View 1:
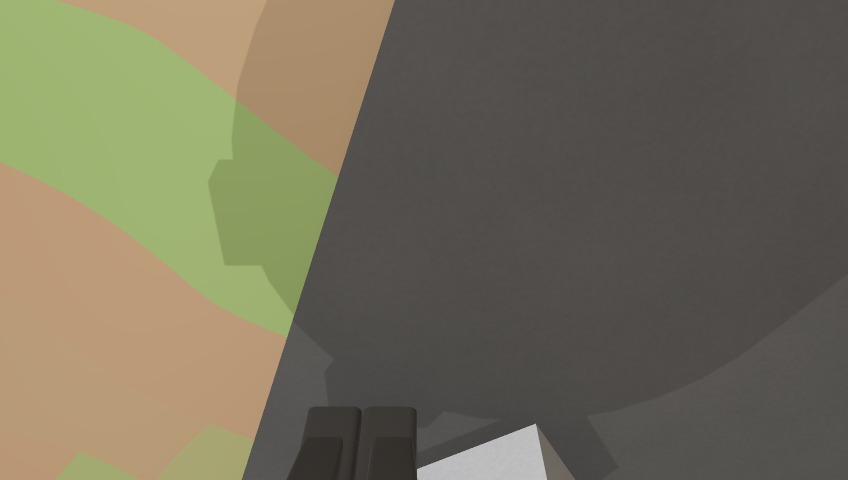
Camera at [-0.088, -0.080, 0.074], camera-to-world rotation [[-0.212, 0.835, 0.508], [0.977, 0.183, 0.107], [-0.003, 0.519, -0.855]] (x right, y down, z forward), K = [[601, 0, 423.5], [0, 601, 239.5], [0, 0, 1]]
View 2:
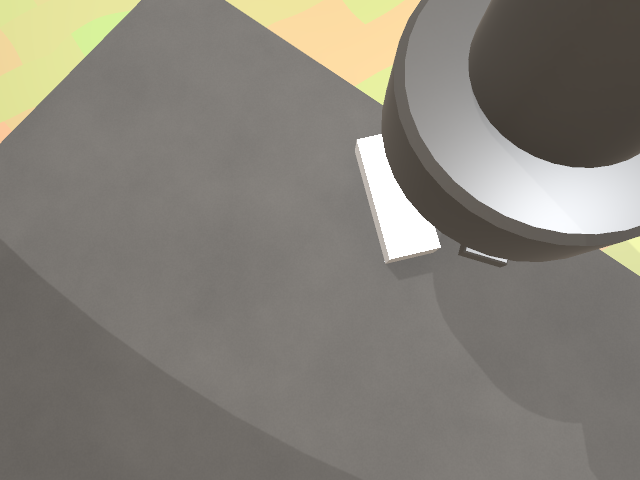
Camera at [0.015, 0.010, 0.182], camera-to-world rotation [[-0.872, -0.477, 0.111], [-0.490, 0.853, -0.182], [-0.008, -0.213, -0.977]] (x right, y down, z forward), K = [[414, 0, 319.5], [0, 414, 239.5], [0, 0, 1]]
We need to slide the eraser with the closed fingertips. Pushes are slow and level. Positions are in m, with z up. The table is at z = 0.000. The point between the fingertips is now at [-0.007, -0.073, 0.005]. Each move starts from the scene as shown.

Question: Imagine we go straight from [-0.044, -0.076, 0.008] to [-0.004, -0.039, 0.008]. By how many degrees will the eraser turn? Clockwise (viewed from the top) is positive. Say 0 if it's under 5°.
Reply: 24

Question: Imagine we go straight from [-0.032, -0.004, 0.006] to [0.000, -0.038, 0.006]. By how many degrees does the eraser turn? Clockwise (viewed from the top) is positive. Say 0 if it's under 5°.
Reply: 0

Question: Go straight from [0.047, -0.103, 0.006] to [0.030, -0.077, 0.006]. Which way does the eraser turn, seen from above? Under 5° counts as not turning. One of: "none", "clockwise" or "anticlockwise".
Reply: none

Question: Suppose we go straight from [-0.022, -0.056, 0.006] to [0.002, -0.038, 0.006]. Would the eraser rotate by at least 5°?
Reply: Yes.

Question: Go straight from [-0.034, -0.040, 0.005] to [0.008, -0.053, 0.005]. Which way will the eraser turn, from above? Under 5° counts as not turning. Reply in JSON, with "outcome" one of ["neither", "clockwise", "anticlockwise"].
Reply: {"outcome": "clockwise"}

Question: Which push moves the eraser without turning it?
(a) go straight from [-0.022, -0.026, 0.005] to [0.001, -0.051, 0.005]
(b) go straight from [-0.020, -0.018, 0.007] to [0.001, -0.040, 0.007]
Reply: (b)
